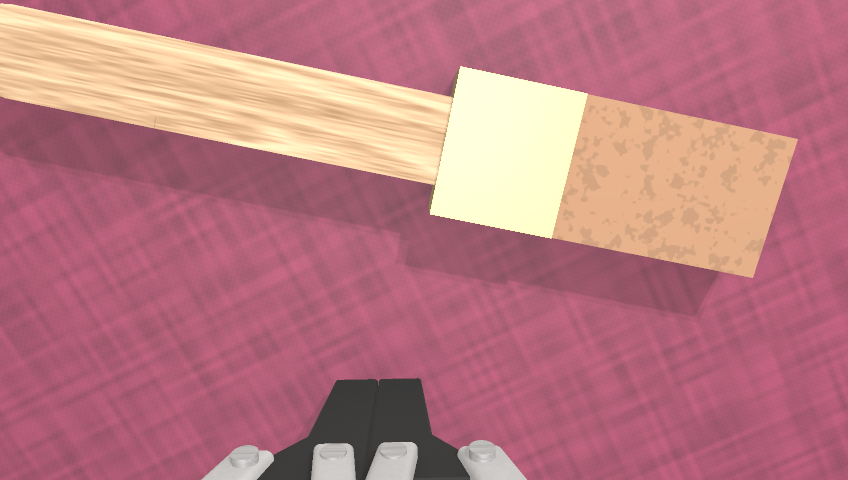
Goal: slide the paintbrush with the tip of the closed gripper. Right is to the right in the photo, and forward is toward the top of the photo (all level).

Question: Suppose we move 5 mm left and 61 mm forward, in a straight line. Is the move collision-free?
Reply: No

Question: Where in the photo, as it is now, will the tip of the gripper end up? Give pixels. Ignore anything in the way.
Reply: (352, 136)
